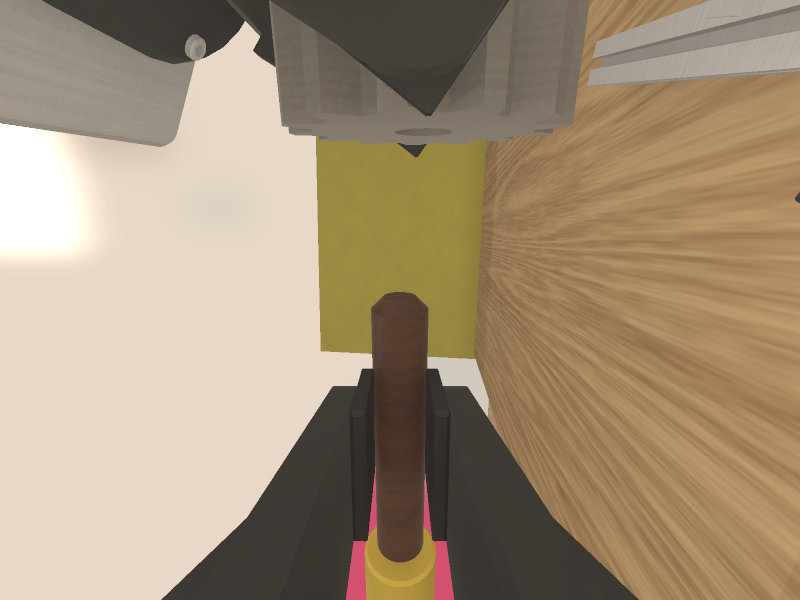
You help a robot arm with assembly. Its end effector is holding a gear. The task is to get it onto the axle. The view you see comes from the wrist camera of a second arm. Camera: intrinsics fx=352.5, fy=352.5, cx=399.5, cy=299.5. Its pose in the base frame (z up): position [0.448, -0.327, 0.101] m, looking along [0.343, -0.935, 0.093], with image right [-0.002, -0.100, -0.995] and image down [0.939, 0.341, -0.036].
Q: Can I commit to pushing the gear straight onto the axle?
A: Not yet. Move the gear 4 mm left and 18 mm closer to the camera. Then guide it straight on.
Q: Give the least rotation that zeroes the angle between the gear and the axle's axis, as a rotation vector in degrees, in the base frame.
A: [0, 0, 2]
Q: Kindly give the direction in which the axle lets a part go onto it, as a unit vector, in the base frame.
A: [1.00, 0.05, -0.01]
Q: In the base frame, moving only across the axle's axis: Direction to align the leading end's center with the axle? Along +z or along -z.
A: +z
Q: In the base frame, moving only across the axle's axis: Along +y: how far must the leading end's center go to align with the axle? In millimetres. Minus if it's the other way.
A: 18
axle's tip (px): [399, 296]
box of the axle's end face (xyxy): [383, 292, 416, 301]
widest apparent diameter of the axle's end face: 33 px
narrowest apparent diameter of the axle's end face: 10 px
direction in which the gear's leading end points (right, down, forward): [0.00, 0.95, 0.32]
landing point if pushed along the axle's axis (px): [421, 272]
